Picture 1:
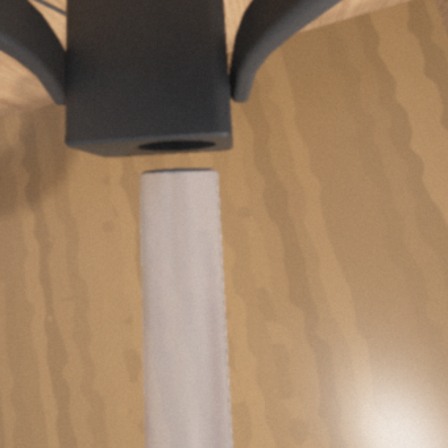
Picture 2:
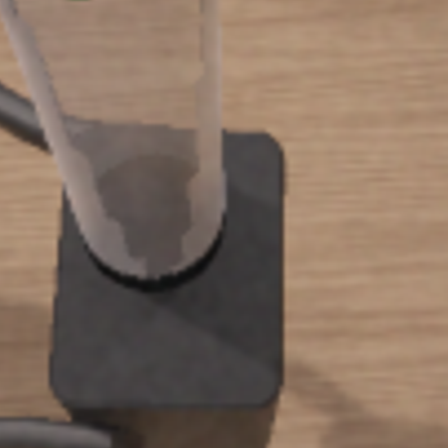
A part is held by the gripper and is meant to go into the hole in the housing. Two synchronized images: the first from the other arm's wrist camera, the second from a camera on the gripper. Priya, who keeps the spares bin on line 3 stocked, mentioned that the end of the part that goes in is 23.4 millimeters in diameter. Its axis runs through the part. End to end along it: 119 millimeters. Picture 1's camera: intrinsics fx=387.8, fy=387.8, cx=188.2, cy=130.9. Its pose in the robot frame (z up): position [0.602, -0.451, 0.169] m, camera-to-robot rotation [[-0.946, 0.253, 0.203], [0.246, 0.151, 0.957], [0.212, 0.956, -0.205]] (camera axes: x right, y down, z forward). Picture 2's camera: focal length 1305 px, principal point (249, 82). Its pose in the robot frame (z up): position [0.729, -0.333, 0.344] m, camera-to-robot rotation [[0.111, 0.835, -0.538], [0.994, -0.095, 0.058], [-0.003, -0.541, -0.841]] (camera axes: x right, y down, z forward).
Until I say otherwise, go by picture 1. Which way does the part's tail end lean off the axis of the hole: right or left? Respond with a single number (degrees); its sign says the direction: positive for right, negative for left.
0
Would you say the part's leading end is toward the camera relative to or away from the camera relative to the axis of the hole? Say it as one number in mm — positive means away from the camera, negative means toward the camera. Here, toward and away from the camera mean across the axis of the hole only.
-0.1
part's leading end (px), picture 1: (178, 170)
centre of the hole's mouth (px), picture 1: (177, 146)
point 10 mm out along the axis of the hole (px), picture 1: (178, 179)
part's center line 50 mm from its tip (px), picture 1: (185, 350)
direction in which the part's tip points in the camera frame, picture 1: [-0.04, -0.98, 0.17]
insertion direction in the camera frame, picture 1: [-0.04, -0.99, 0.17]
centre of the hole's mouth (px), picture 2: (153, 221)
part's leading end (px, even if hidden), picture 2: (150, 207)
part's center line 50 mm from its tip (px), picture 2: (128, 88)
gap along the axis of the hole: 7.5 mm
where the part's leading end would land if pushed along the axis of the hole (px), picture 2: (153, 221)
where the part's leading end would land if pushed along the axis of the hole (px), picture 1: (177, 146)
